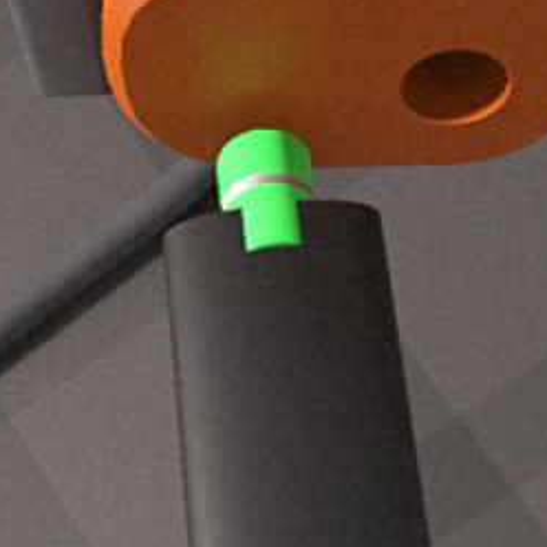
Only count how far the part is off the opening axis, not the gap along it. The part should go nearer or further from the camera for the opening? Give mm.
Nearer, 3.7 mm.
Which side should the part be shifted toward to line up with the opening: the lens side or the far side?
the lens side
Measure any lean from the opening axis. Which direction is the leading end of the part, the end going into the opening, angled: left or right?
left
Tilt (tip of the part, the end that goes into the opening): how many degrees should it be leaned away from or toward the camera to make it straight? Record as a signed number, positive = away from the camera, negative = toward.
-2°
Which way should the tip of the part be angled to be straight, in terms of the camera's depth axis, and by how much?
Toward the camera, 2°
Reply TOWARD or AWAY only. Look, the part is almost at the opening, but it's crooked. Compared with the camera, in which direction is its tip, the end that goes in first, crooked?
AWAY
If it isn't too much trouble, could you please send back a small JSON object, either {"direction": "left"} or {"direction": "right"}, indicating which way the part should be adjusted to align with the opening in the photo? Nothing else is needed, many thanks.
{"direction": "right"}
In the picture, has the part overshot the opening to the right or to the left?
It has overshot to the left.
